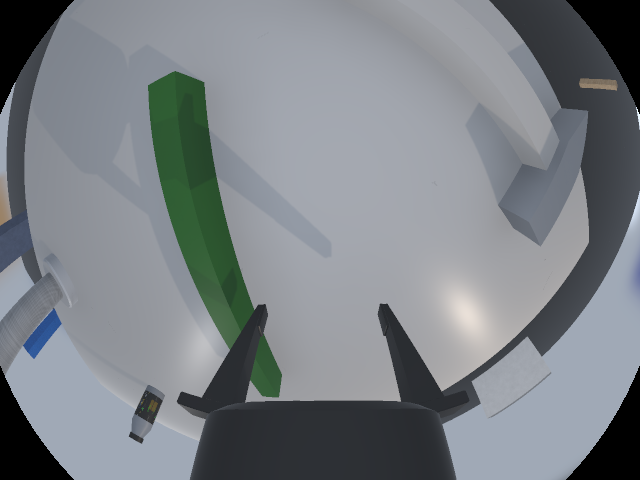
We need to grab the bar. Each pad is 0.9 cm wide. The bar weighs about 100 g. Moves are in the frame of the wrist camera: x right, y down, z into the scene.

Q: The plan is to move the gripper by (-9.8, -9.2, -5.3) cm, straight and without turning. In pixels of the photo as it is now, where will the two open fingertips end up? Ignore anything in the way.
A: (93, 147) and (166, 114)

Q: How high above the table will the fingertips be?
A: 2.9 cm

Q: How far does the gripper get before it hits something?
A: About 2.4 cm

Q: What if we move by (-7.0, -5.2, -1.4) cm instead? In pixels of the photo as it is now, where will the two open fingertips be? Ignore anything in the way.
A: (154, 219) and (246, 214)

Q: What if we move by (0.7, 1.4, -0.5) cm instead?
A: (278, 335) and (391, 332)

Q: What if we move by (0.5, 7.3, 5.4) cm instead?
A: (292, 364) and (362, 363)

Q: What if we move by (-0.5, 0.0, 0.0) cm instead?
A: (258, 309) and (370, 309)

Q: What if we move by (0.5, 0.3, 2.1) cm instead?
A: (281, 304) and (377, 303)
